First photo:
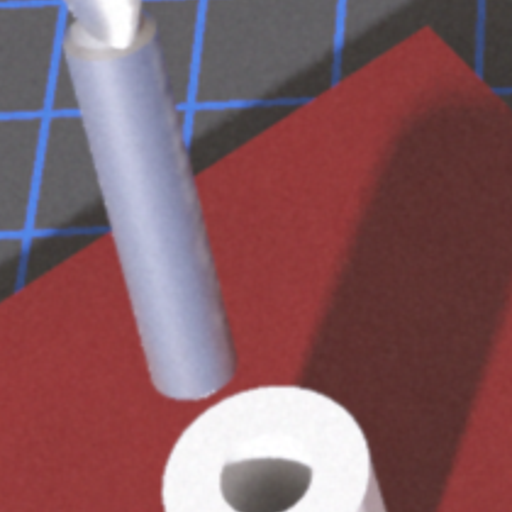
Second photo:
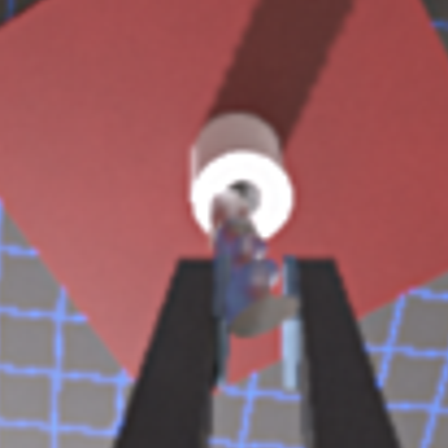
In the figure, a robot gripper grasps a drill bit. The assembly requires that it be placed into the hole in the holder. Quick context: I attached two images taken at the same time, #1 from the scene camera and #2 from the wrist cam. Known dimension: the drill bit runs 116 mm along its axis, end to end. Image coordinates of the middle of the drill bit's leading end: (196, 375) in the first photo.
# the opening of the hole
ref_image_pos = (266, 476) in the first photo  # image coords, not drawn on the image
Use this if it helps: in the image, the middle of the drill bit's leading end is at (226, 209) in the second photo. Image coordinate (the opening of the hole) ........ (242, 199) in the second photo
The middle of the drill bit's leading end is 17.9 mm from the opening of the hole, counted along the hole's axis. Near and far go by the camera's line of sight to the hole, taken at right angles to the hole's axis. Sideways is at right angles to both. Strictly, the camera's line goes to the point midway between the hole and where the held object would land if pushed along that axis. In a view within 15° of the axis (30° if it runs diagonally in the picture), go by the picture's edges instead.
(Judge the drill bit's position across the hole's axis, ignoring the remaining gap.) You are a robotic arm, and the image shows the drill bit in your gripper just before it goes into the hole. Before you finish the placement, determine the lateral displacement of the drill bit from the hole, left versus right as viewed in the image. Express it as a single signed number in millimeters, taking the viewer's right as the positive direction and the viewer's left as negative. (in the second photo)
-4.5 mm
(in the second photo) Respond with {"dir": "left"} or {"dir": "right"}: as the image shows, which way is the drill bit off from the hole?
{"dir": "left"}
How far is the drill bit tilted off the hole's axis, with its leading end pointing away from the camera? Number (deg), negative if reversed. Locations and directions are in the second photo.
16
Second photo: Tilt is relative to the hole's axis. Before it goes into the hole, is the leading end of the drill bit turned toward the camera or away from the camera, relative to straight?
away
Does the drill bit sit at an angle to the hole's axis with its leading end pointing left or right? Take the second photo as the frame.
Left
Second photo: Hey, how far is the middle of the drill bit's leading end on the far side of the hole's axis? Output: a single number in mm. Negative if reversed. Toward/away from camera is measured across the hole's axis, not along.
-5.3
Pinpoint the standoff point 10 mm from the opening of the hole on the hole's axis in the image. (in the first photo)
(252, 435)
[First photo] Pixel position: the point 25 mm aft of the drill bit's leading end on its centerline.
(156, 216)
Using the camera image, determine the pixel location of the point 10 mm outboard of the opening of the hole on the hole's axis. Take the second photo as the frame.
(244, 214)
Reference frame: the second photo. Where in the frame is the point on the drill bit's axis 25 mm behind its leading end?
(230, 223)
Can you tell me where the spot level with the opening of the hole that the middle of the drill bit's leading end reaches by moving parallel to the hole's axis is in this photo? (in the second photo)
(223, 182)
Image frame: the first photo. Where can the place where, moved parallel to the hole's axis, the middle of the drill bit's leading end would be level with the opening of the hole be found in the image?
(224, 450)
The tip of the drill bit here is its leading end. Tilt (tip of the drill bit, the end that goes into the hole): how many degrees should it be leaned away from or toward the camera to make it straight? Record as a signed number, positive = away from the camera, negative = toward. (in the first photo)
16°
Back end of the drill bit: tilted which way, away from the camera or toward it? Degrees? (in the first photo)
Away from the camera, 16°
